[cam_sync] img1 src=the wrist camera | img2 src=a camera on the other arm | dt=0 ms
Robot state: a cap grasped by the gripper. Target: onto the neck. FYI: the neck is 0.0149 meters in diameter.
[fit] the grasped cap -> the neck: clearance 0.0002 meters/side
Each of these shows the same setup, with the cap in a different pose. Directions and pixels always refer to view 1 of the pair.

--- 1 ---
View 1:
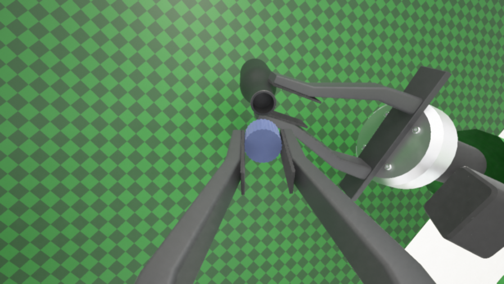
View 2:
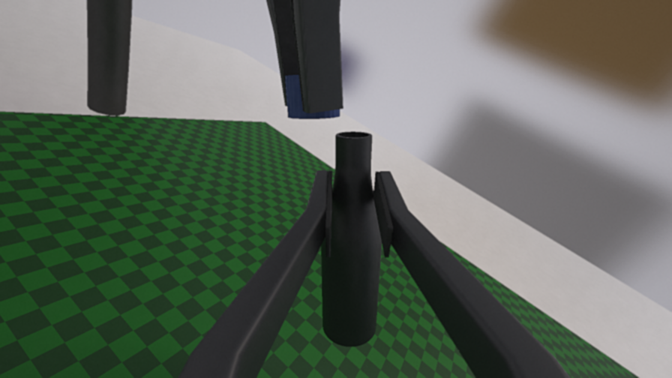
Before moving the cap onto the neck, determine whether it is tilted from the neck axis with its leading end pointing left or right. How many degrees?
Right, 3 degrees

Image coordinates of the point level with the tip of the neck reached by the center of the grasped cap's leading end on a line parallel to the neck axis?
(261, 129)

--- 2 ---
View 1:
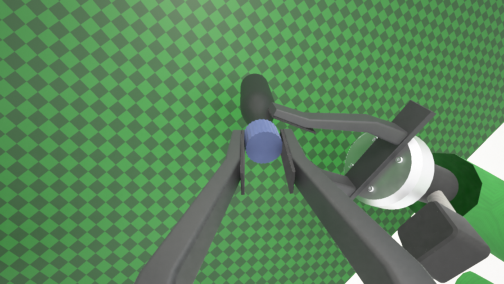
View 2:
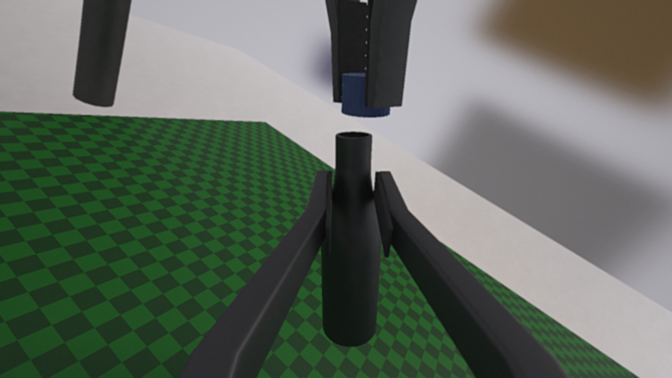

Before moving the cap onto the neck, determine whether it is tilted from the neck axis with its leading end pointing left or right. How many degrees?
Left, 4 degrees

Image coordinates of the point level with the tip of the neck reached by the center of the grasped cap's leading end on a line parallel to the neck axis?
(259, 128)

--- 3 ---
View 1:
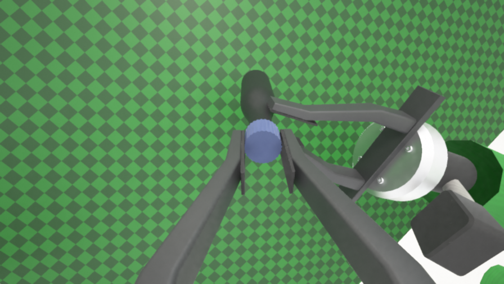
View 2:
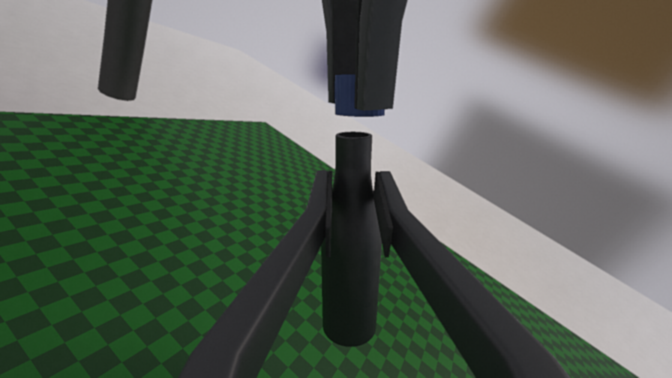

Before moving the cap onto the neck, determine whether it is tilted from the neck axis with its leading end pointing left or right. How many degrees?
Right, 2 degrees

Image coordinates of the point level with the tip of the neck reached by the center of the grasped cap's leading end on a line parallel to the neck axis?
(261, 128)
